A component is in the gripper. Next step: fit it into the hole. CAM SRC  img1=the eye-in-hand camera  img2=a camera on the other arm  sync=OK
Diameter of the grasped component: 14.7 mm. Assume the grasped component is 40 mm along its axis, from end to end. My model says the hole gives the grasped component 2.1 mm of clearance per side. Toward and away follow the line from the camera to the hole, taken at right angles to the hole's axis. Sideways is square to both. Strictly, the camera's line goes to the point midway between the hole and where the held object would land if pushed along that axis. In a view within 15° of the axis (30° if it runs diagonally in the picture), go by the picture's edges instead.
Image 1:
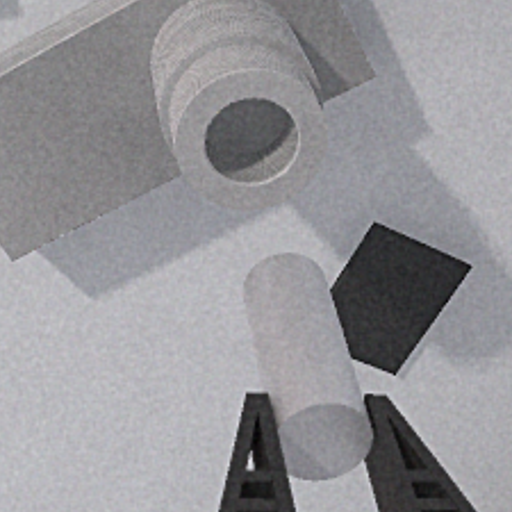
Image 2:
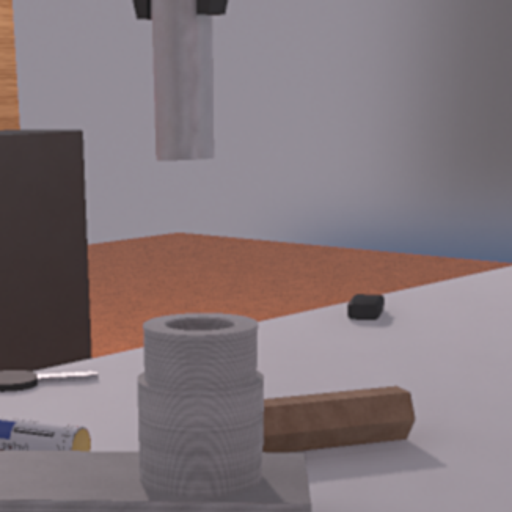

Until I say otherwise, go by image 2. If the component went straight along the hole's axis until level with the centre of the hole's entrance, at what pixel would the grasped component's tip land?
[185, 328]
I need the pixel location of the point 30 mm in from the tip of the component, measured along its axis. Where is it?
[182, 27]
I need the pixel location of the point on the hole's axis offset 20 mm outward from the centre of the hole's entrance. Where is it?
[200, 247]
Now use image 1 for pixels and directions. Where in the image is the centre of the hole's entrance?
[252, 142]
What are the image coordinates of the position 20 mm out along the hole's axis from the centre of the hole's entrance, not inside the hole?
[267, 189]
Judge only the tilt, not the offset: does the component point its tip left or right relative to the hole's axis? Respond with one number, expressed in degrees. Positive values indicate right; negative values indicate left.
1
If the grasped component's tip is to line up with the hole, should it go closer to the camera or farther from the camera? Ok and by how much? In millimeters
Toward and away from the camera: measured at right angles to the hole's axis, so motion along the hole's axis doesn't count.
closer, 7 mm
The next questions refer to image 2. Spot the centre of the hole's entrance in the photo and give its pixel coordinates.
[200, 323]
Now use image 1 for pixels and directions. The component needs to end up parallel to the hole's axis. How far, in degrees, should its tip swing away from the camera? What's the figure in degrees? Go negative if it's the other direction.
0
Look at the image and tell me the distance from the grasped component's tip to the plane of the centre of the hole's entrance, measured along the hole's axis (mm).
43 mm
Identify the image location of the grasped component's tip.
[284, 289]
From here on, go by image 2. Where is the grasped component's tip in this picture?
[185, 159]
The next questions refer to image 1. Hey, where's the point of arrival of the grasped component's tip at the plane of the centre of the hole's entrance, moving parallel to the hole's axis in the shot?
[250, 175]
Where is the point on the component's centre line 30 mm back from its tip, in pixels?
[312, 399]
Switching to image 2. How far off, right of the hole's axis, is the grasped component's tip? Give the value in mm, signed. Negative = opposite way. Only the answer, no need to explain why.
-4
